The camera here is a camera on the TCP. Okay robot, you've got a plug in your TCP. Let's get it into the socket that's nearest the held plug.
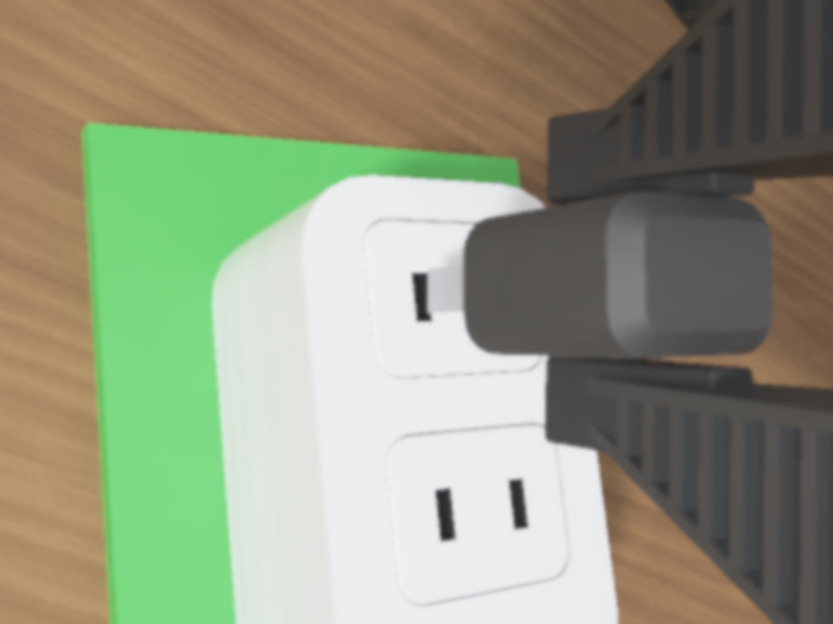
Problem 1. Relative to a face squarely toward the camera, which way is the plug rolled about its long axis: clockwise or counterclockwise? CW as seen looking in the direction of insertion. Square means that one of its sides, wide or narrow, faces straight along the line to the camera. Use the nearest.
clockwise
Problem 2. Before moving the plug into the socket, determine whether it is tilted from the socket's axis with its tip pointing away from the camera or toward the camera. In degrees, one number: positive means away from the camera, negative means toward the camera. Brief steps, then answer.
Tip at (470, 290)
50 mm back along its center line: (696, 275)
If it were straight, that would be at (703, 197)
The difference has a component of 30.0 px toward the camera
At about 6.28 px/mm, that's 30.0 / 6.28 = 4.8 mm
Its tail end leans asin(4.8 / 50) = 6° that way, so its tip points away from the camera
=> +6
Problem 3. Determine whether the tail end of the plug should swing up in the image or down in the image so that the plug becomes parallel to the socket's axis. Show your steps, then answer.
Tip at (470, 290)
50 mm back along its center line: (696, 275)
If it were straight, that would be at (703, 197)
The difference has a component of 69.0 px down in the image
At about 8.94 px/mm, that's 69.0 / 8.94 = 7.7 mm
Its tail end leans asin(7.7 / 50) = 9° that way, so its tip points up in the image
=> up
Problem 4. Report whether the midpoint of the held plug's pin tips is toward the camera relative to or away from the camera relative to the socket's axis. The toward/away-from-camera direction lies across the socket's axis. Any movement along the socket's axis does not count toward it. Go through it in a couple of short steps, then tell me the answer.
Tip at (470, 290), socket at (458, 296)
Gap along the axis ≈ 8.4 mm
Pushed straight in, it lands at (441, 302)
Its miss has a component of 17.9 px toward the camera
Scale that way ≈ 5.59 px/mm
Offset = 17.9 / 5.59 = 3.2 mm
=> toward
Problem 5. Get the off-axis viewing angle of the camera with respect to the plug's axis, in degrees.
30°
